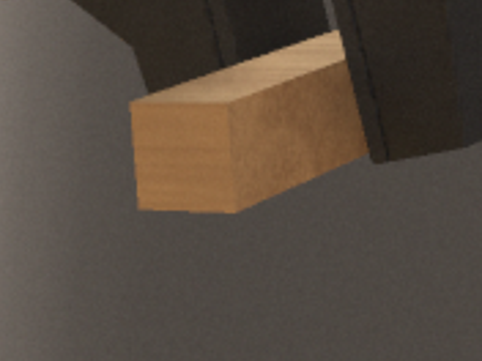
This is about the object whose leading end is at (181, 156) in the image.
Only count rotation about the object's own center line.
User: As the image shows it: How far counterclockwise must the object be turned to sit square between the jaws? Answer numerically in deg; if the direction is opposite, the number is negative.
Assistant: 11
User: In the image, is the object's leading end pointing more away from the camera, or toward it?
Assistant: Toward
